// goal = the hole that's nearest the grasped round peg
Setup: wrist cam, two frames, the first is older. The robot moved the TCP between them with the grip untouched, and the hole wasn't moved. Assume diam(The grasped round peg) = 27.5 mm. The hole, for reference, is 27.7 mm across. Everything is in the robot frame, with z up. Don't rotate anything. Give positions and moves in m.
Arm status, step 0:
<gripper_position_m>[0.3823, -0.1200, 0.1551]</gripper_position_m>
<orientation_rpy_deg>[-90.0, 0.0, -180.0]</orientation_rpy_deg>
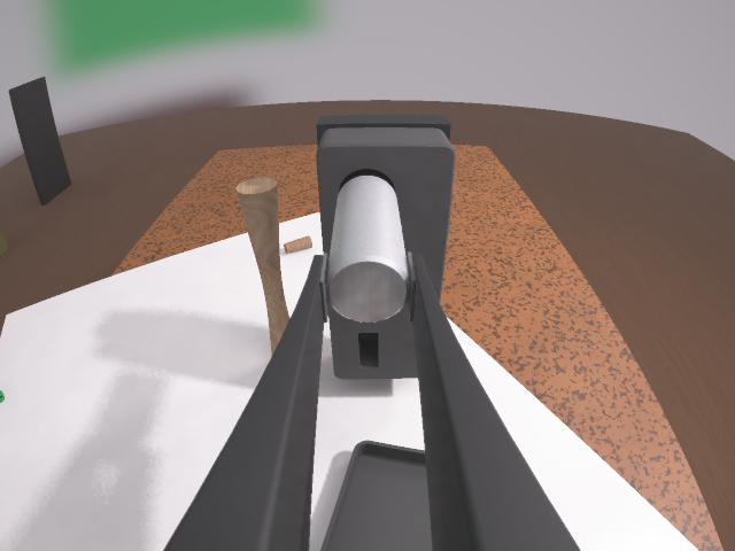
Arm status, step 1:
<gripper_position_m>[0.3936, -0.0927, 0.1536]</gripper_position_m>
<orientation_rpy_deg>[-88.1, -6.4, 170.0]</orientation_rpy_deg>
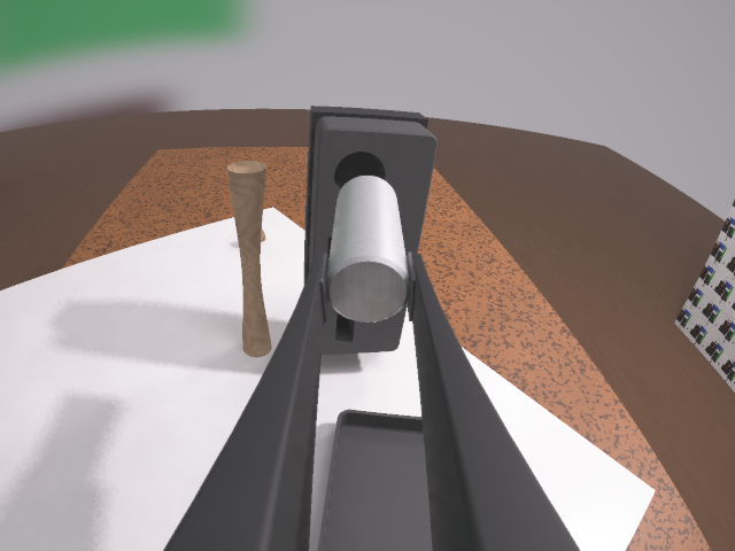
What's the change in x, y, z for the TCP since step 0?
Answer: [0.0113, 0.0273, -0.0015]
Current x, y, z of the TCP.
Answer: [0.3936, -0.0927, 0.1536]
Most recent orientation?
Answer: [-88.1, -6.4, 170.0]
